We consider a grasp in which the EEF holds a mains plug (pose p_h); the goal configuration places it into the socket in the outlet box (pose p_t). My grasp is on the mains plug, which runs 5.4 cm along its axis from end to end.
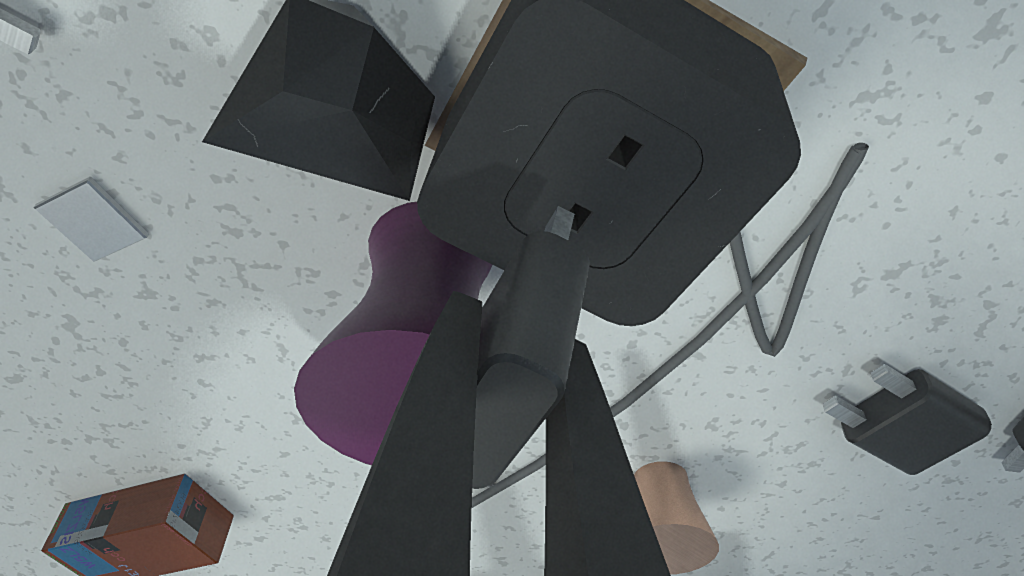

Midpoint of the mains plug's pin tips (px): x=539, y=252
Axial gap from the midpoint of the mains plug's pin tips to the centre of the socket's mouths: 18.7 mm
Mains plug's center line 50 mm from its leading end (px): x=493, y=415
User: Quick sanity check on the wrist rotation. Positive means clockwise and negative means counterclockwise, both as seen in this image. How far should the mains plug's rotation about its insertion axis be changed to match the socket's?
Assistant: 4°
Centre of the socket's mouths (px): x=599, y=186
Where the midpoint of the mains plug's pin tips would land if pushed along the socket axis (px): x=545, y=207
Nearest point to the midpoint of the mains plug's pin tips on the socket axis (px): x=597, y=231
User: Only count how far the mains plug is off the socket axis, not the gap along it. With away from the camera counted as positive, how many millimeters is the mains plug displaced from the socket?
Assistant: 7.4 mm
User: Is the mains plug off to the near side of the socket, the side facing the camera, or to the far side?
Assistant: far
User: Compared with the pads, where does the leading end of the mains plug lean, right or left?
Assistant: Right
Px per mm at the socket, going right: 4.2
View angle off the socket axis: 32°
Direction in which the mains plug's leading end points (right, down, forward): [0.19, -0.63, 0.75]
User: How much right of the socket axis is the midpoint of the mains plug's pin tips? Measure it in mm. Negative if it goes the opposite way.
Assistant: -12.6
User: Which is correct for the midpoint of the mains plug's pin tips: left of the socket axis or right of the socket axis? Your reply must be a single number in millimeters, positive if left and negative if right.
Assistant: 12.6
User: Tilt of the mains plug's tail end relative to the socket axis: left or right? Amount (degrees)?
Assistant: Left, 5°
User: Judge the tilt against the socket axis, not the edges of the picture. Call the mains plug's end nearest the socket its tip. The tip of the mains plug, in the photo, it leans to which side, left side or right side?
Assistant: right
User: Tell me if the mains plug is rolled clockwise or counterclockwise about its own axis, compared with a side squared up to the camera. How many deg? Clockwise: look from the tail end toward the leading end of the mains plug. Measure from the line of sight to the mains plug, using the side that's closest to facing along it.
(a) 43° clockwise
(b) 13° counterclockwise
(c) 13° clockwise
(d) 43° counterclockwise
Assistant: c
